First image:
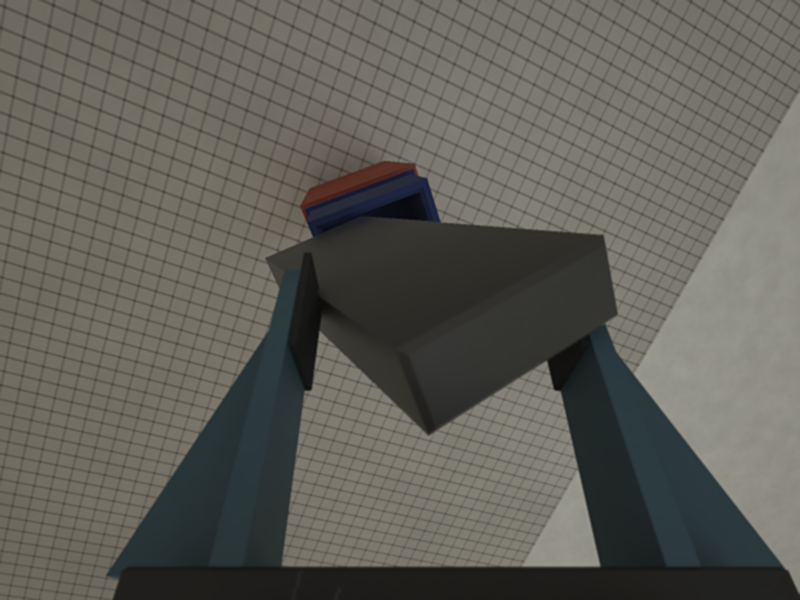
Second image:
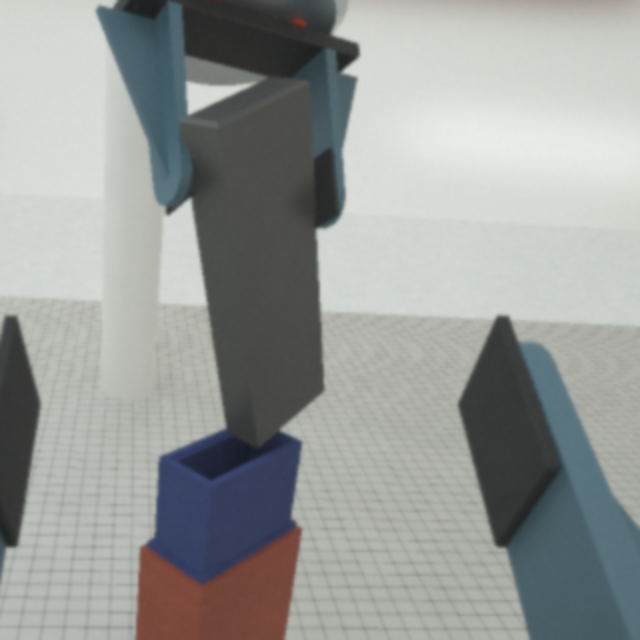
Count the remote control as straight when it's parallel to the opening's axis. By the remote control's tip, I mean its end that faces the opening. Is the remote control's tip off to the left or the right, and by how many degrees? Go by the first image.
The left, 16°
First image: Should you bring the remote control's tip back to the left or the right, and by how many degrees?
The right, 16°
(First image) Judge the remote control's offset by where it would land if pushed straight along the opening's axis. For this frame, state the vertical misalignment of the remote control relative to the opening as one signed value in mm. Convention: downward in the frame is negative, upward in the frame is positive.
-8.0 mm
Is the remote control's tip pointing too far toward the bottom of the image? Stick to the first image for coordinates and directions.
Yes
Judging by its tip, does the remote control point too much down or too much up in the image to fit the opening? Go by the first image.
down
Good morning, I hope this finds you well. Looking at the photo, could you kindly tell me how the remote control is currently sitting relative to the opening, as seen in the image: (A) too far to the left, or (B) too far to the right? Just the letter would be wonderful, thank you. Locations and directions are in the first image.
A
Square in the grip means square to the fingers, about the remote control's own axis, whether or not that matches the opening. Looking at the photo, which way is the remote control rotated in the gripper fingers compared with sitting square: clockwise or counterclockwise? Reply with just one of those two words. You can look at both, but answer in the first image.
counterclockwise
